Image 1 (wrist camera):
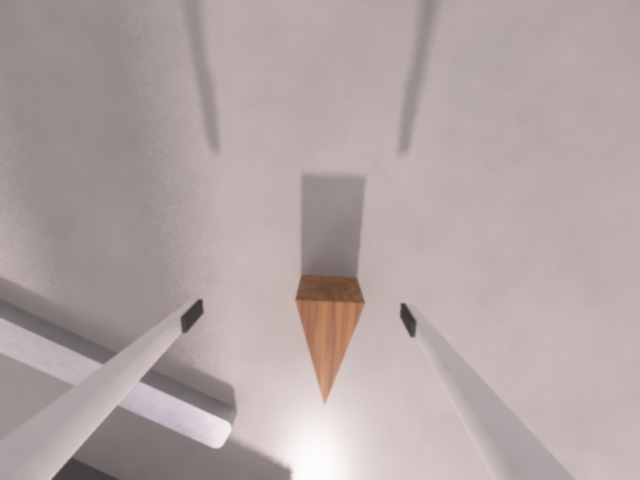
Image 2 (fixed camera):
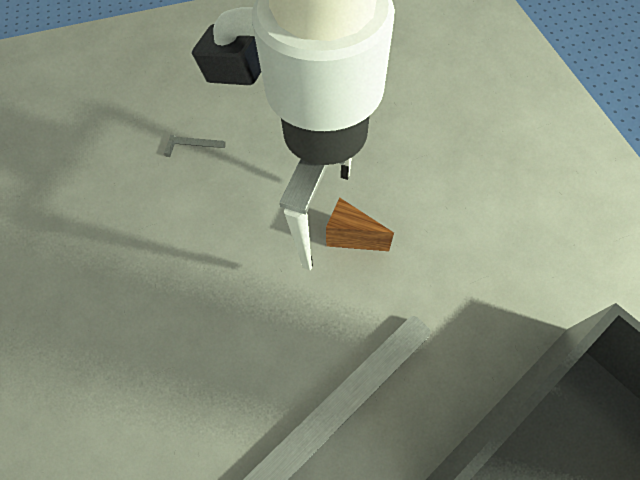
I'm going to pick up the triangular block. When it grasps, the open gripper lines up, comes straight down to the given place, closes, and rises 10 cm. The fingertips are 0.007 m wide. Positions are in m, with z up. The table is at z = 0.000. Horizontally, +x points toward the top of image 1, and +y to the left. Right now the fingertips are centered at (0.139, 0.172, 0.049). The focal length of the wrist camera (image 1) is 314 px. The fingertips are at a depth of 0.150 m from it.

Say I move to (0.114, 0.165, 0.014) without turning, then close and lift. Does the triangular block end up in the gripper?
Yes
